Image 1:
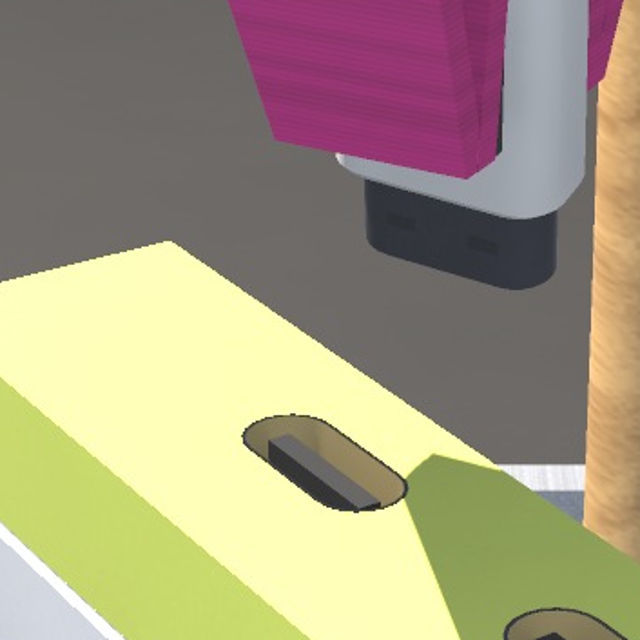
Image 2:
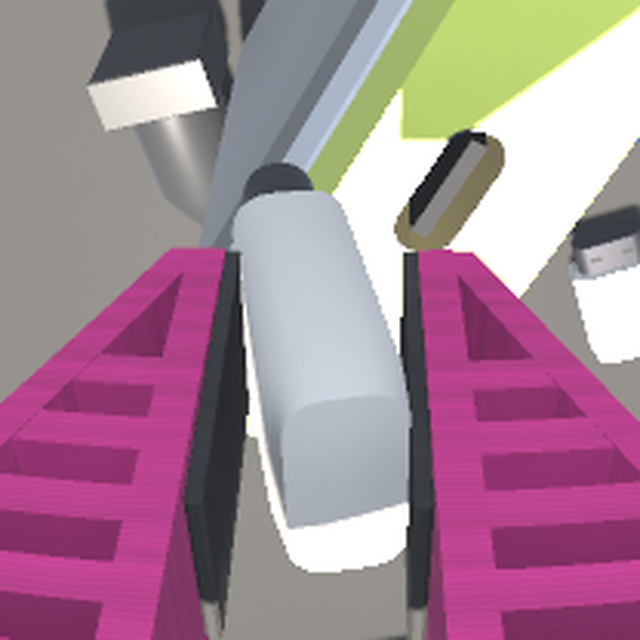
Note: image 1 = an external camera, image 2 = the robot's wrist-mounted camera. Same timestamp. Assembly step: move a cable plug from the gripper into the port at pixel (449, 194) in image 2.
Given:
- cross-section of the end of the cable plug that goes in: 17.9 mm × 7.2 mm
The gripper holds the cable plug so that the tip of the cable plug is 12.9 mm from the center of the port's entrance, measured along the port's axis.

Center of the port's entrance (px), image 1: (323, 461)
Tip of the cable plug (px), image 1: (460, 251)
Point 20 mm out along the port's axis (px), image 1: (323, 245)
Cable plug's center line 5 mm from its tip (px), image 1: (460, 204)
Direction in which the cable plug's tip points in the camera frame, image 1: [0.00, 0.82, 0.57]
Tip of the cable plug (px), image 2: (279, 236)
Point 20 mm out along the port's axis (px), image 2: (462, 302)
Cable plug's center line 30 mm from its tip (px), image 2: (329, 421)
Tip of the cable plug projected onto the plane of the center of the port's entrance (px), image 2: (286, 170)
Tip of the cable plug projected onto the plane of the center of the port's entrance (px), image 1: (457, 382)
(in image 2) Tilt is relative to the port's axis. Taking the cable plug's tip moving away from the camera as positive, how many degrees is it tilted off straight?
3.9°
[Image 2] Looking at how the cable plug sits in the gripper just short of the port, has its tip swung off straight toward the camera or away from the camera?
Its tip has swung 3.9° away from the camera.
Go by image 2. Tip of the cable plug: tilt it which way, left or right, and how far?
11.3° to the right
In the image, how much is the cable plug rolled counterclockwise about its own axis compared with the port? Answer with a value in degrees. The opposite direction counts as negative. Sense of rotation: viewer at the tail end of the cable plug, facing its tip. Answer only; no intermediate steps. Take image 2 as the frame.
+28.3
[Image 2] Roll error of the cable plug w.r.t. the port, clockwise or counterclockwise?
Counterclockwise
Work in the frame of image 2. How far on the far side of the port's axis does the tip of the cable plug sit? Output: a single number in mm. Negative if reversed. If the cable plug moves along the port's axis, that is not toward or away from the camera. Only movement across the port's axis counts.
-4
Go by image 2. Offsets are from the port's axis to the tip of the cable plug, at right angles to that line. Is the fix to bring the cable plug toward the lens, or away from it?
Away from the lens, 4 mm.
